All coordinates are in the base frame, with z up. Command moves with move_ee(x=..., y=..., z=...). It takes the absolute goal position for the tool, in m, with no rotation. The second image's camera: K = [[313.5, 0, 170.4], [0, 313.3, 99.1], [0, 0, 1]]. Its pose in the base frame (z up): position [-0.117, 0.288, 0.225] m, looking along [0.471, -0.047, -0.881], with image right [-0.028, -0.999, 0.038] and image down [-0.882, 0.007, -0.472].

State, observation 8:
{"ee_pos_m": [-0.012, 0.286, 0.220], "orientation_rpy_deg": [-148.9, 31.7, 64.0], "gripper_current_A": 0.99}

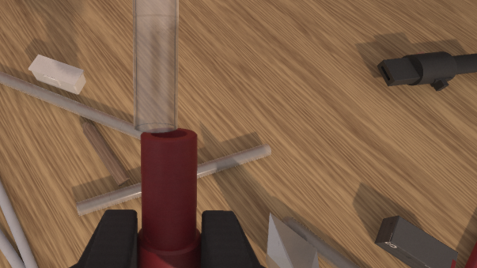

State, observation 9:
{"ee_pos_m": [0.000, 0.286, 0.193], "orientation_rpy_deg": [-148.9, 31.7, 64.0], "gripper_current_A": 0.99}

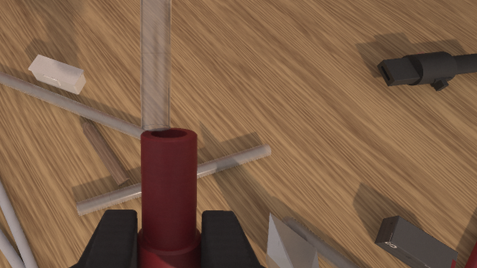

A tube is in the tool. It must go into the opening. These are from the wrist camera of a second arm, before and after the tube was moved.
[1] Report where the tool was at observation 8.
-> [-0.012, 0.286, 0.220]
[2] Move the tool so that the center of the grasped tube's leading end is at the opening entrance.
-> move_ee(x=-0.003, y=0.282, z=0.195)
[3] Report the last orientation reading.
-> [-148.9, 31.7, 64.0]
